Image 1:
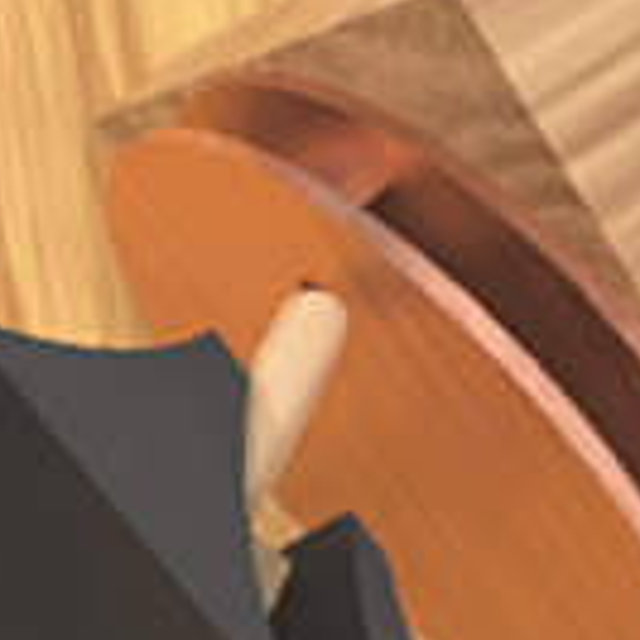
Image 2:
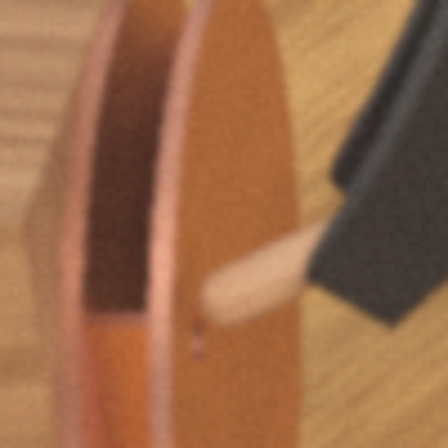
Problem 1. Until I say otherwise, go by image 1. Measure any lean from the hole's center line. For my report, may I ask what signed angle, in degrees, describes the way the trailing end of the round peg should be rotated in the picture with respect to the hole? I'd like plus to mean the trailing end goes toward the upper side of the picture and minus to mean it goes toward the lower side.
+16°

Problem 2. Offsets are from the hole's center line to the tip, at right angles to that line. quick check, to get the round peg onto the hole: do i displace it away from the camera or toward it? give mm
away from the camera, 6 mm

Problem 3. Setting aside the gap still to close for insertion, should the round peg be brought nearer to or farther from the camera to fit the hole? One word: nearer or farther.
farther

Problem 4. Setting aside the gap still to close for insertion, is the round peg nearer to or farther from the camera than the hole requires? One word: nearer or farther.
nearer

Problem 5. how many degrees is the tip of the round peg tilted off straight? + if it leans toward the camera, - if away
-21°

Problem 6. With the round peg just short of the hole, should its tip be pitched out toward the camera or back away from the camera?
Out toward the camera
